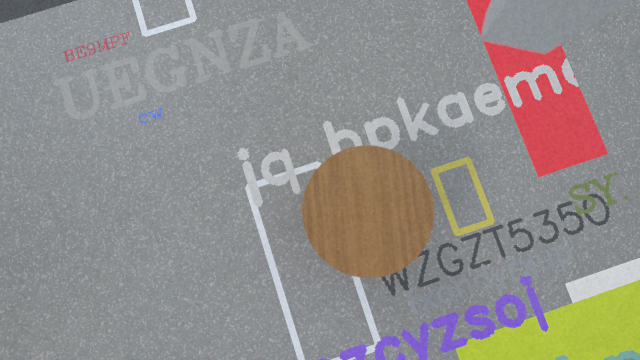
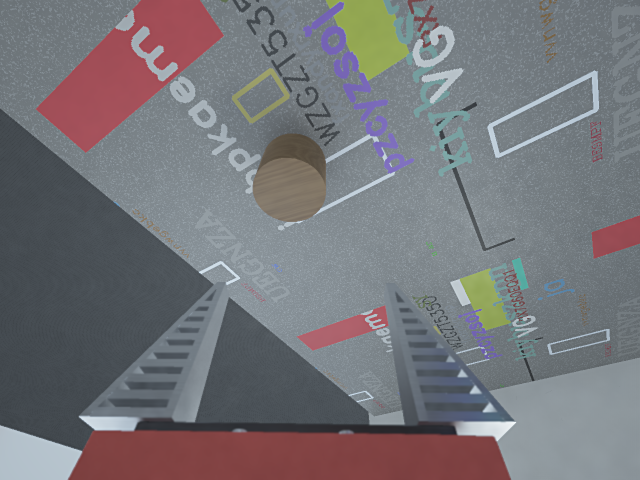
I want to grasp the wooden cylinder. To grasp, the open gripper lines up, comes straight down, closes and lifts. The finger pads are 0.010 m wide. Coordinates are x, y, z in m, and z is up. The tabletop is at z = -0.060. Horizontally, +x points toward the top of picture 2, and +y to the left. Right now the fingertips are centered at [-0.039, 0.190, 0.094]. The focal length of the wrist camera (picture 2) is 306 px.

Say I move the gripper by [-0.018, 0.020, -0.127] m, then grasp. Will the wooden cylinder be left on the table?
No

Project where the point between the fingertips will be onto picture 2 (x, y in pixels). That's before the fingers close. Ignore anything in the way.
[291, 194]

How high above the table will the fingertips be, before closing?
0.027 m

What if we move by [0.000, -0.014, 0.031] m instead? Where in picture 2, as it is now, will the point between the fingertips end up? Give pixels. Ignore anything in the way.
[333, 341]

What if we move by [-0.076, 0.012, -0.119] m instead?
[301, 249]

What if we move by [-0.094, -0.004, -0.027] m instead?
[316, 342]

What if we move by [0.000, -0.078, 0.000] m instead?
[455, 290]

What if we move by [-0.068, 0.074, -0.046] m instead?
[217, 301]

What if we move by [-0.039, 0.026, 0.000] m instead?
[265, 332]

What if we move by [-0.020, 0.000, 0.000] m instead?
[306, 313]
